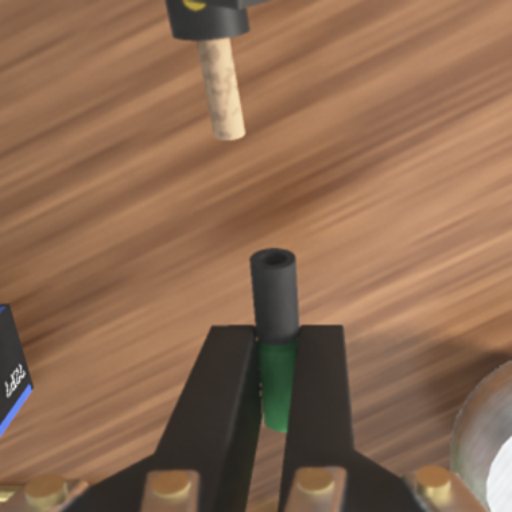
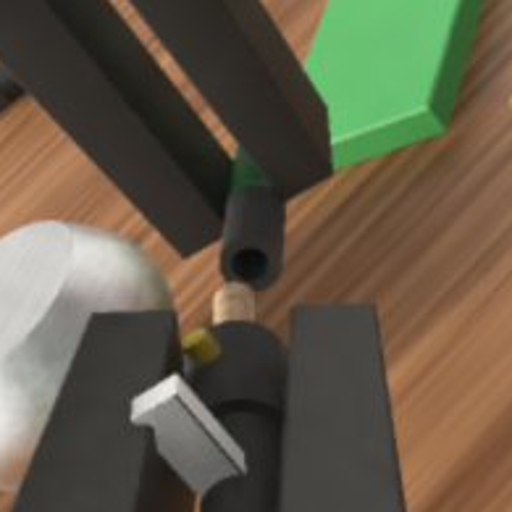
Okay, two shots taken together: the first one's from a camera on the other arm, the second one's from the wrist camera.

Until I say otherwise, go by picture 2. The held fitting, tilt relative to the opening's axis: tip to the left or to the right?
Left

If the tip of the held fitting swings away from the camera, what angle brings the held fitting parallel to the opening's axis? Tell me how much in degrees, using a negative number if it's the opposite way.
-2

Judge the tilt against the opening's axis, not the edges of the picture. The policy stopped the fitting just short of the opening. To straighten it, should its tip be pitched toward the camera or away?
Its tip should be pitched toward the camera.

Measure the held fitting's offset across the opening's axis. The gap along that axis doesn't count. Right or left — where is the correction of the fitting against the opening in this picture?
Right

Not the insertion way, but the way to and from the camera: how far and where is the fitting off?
8.0 mm too close to the camera

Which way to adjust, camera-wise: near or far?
Far.
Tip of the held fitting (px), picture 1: (229, 135)
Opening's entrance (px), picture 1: (272, 258)
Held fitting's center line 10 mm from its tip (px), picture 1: (217, 65)
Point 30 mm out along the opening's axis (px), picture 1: (260, 82)
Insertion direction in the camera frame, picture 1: [-0.05, 0.83, 0.55]
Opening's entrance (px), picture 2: (250, 264)
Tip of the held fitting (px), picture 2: (234, 300)
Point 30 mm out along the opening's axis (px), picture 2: (235, 391)
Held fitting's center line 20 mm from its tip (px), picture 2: (238, 393)
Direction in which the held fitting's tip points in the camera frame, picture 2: [-0.18, -0.51, 0.84]
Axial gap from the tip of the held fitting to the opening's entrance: 24.1 mm
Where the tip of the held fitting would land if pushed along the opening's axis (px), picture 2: (246, 205)
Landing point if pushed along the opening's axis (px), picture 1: (243, 278)
